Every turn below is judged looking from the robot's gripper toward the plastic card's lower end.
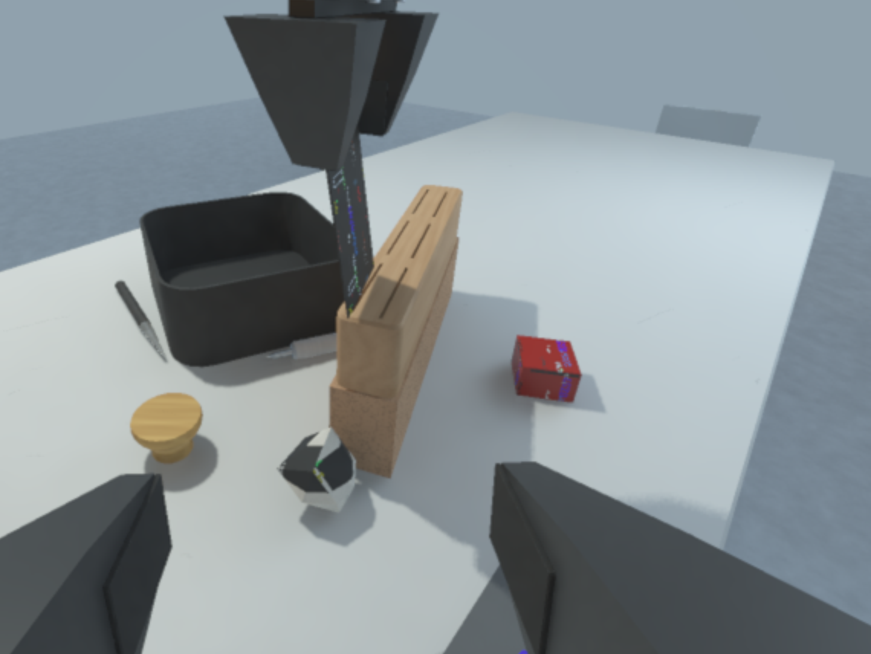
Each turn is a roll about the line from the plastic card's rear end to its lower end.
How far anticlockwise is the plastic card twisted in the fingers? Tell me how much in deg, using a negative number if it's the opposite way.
6
